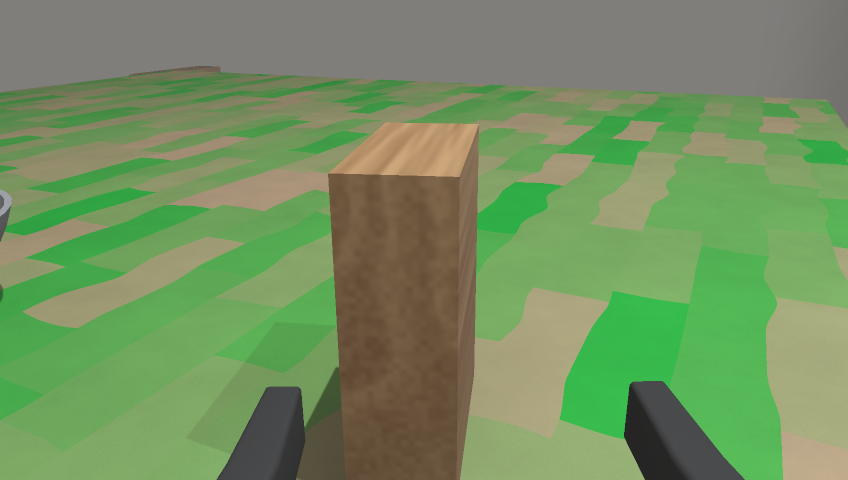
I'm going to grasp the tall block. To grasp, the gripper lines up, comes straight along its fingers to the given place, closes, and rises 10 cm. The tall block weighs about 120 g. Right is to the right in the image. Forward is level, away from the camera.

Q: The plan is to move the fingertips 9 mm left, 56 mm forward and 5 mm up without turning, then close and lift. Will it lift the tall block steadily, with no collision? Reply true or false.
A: true

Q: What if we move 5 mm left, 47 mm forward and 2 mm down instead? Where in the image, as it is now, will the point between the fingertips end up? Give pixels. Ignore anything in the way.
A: [437, 323]

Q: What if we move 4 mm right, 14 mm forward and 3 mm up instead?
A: [477, 368]

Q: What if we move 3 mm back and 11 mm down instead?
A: [467, 464]

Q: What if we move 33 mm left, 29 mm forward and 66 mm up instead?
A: [315, 86]

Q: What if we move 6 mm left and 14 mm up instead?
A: [438, 355]

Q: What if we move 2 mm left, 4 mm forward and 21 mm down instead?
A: [452, 478]

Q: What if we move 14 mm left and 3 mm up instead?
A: [400, 403]
